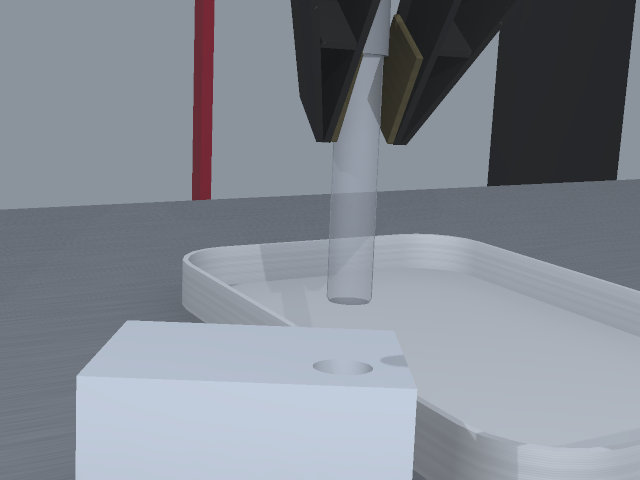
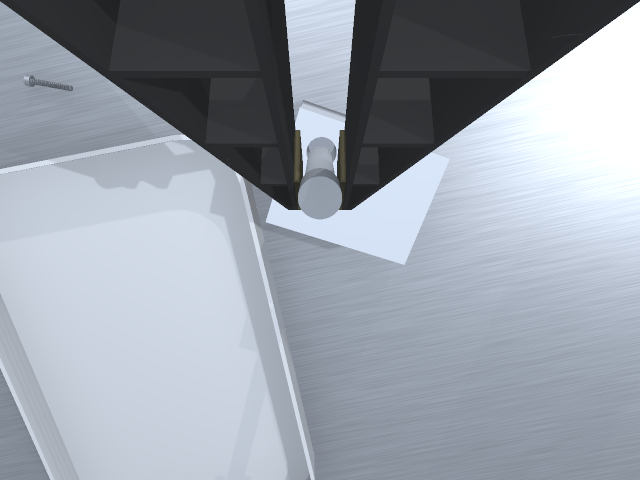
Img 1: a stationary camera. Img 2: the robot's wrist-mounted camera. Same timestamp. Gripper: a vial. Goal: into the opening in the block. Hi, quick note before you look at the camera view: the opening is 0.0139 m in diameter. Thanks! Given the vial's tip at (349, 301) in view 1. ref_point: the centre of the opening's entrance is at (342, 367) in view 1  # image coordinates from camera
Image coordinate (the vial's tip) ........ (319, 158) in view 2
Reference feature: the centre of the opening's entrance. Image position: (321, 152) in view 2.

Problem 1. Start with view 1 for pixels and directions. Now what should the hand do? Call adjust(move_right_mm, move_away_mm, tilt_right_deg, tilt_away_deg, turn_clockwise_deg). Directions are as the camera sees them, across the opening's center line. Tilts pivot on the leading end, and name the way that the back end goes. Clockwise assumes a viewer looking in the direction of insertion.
adjust(-0.7, -0.4, 0, 0, 0)
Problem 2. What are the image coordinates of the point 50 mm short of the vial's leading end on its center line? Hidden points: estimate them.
(359, 78)
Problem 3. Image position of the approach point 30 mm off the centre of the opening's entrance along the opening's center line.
(348, 237)
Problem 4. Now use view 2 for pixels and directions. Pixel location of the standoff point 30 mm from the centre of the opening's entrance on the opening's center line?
(321, 164)
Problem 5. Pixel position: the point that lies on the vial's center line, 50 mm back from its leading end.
(319, 184)
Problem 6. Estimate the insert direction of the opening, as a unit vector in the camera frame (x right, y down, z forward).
[0.00, -0.34, 0.94]
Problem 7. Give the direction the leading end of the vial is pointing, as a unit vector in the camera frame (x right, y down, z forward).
[0.00, -0.34, 0.94]
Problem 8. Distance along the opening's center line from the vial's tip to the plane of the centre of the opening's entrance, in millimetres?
15 mm
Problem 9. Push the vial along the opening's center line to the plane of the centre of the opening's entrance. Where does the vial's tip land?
(319, 152)
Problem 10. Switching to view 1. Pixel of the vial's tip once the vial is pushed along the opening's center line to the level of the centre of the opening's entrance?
(345, 366)
